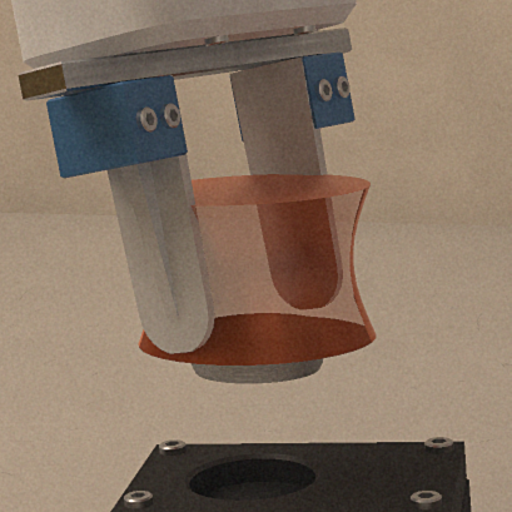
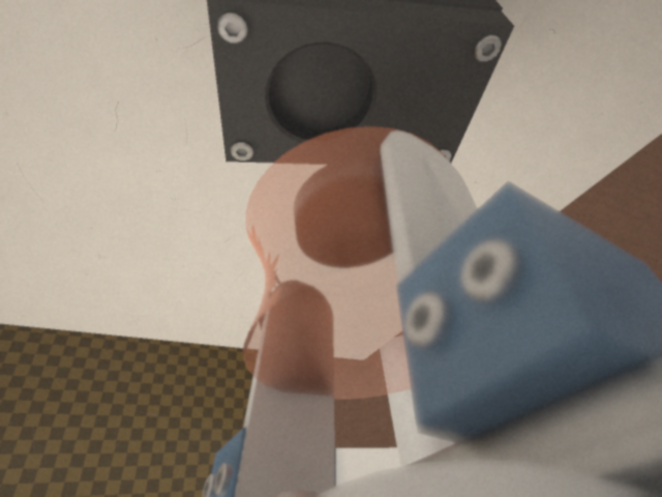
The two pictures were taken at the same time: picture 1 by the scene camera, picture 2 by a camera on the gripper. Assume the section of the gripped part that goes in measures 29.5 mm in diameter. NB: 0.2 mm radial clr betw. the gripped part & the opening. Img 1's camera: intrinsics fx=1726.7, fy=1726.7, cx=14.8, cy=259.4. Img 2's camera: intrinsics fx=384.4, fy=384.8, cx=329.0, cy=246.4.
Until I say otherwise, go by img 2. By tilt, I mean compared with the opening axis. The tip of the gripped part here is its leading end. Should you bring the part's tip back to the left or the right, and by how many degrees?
The right, 3°
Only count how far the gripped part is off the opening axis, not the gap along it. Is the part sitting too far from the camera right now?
Yes
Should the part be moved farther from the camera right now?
No
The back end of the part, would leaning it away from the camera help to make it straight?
Yes
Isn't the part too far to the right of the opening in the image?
Yes
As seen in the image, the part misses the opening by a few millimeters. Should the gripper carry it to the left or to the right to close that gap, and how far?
To the left, 2.9 mm
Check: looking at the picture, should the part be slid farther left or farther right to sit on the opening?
Farther left
